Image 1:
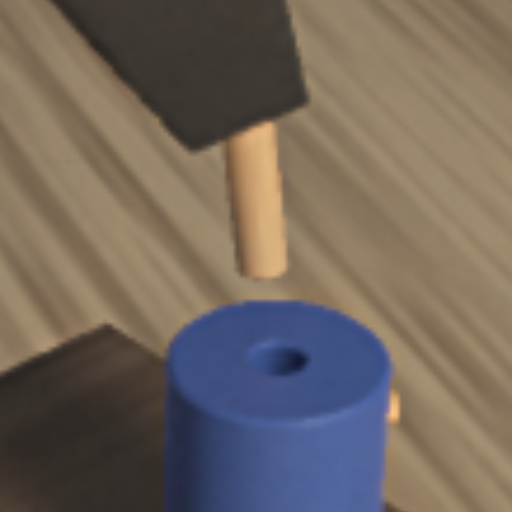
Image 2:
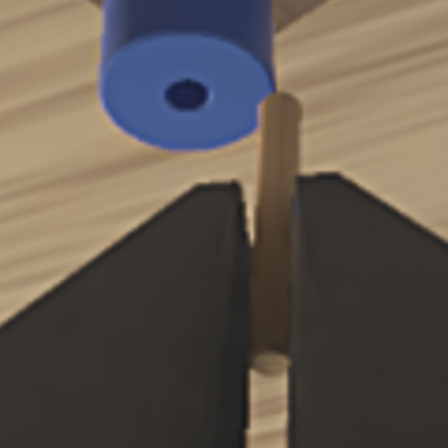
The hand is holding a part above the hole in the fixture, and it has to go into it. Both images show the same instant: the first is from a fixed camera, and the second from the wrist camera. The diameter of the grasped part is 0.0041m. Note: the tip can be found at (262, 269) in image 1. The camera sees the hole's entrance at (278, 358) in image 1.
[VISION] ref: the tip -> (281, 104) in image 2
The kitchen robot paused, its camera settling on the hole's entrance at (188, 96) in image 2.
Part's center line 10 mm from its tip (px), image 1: (251, 165)
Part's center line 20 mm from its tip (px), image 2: (275, 249)
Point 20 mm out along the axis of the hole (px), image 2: (186, 256)
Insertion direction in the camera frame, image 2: [-0.08, -0.77, 0.63]
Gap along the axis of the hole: 2.3 mm
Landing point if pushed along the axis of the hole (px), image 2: (280, 87)
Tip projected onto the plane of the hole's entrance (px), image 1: (261, 294)
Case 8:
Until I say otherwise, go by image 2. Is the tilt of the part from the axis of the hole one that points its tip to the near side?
No
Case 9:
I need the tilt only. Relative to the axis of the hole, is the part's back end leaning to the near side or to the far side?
Near side
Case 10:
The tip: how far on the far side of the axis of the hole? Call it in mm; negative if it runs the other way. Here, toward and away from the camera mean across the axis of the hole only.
-1.0
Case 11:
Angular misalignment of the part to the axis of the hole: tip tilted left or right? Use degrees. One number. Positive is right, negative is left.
+3
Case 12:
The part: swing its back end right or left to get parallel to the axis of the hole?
Right
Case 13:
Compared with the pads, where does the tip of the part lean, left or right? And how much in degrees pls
3 degrees right
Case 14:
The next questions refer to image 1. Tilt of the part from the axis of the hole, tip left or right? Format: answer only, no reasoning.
Right
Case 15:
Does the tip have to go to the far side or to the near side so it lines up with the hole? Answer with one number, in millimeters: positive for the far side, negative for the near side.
-9.1
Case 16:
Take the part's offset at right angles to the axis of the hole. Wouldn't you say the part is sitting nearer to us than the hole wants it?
No
